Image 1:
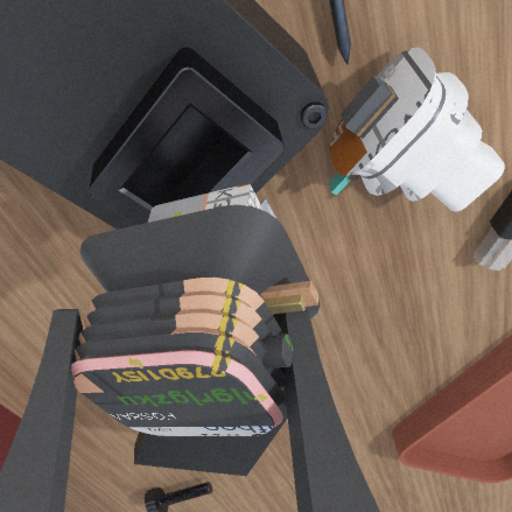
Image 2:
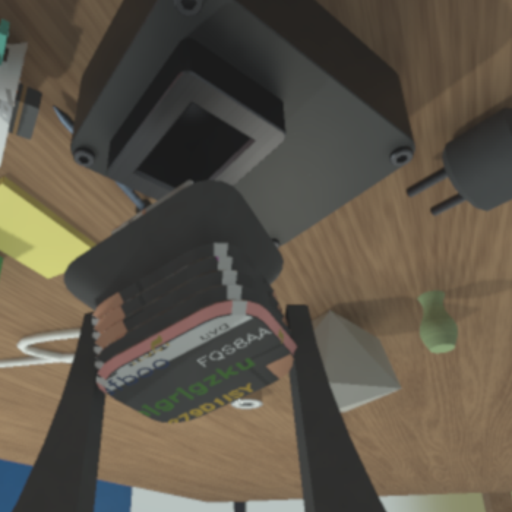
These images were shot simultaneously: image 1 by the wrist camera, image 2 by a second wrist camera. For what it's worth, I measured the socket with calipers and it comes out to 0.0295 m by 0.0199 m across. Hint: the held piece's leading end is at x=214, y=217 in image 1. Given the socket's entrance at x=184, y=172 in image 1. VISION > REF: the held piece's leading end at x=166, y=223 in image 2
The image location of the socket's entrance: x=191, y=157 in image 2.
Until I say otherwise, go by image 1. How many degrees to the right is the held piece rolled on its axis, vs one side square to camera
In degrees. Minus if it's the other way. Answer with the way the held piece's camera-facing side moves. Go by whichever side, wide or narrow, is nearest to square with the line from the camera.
-33
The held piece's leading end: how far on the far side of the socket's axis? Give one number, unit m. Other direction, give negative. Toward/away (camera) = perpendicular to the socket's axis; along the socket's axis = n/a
-0.0005
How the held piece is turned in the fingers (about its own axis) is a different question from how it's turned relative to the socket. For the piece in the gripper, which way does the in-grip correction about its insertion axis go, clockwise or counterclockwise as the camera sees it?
clockwise
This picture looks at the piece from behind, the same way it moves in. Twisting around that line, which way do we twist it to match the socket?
Counterclockwise.
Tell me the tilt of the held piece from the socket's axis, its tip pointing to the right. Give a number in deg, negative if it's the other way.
13
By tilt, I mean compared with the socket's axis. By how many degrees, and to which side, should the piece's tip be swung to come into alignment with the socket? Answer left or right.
13 degrees, left
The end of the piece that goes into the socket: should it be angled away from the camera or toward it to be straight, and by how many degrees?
Away from the camera, 11°
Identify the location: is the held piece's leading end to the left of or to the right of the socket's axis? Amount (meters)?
right, 0.0067 m
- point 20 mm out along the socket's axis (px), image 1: x=186, y=215
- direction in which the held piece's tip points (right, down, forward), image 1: [0.19, -0.85, 0.49]
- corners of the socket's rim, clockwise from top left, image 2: x=192, y=105, x=251, y=141, x=191, y=198, x=136, y=172
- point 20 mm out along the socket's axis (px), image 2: x=190, y=213
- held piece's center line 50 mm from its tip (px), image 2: x=201, y=375
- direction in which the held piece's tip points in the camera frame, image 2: [-0.19, -0.78, 0.59]
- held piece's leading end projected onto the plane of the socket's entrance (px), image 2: x=169, y=161
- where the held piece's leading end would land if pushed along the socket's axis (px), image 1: x=208, y=168
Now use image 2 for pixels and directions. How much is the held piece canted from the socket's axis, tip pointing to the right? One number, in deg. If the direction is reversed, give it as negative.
-11
